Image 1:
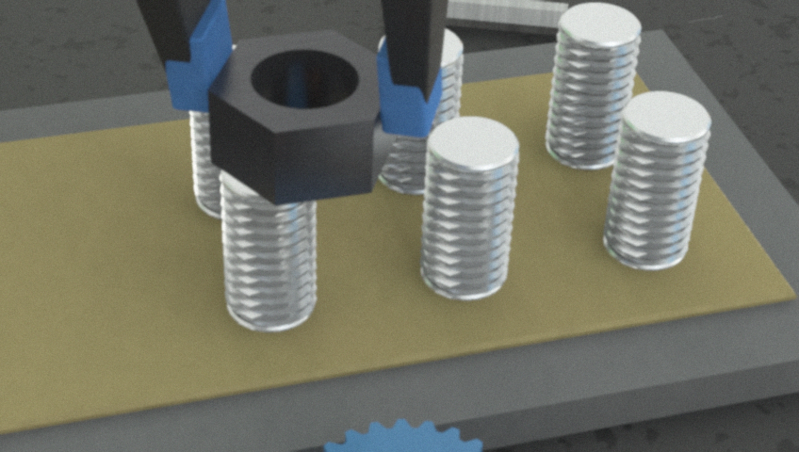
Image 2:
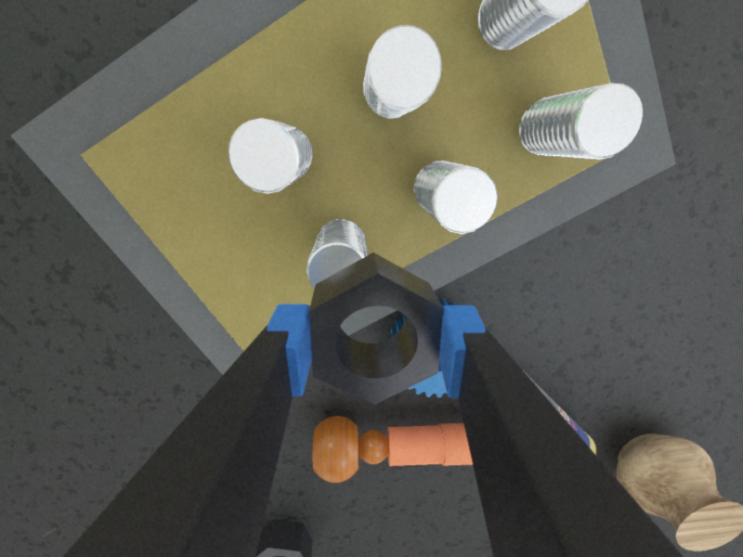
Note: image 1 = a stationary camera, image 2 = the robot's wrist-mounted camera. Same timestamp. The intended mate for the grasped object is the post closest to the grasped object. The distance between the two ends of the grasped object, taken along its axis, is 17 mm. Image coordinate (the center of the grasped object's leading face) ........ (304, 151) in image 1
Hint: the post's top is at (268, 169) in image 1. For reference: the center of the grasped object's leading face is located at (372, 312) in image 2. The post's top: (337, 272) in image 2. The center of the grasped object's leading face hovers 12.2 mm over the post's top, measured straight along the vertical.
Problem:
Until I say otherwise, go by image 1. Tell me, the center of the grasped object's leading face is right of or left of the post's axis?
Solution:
right

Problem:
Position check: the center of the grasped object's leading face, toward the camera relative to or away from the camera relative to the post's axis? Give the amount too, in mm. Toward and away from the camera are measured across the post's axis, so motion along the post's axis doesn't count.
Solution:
toward, 11 mm

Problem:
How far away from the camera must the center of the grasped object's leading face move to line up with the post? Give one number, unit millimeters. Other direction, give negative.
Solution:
11
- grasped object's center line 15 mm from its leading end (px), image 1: (304, 87)
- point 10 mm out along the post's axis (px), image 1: (267, 129)
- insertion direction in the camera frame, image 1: [-0.03, 0.78, 0.62]
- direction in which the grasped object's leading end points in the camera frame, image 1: [-0.04, 0.78, 0.62]
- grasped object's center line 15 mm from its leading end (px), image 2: (376, 339)
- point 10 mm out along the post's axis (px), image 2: (336, 284)
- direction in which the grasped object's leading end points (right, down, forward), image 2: [-0.06, -0.36, 0.93]
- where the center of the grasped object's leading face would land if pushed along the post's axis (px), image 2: (370, 295)
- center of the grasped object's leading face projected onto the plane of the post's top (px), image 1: (304, 201)

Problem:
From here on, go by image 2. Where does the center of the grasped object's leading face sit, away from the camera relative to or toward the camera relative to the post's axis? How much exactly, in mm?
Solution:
away, 8 mm

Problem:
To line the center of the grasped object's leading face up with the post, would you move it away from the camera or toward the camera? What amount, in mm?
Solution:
toward, 8 mm
